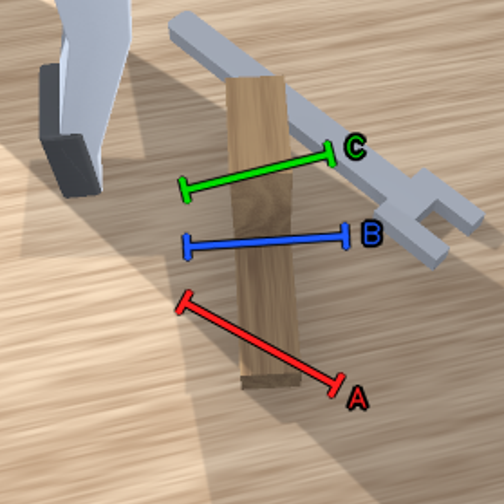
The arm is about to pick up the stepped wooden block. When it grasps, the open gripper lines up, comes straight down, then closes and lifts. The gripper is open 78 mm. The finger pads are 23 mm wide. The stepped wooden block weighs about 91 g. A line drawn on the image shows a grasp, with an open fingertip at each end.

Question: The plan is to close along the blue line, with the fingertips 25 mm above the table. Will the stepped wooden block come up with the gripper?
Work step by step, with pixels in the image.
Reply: Open fingertips: (187, 246) and (345, 236)
Way in: clear.
The fingers overlap it by 44 mm from their tips.
Width at the pads: 28 mm
Once gripped, the pads press on it head-on.
Weight: about 91 g
Center of mass: (260, 203), 12 mm horizontally from the middle of where it's gripped
The pads can hold that.
Answer: Yes
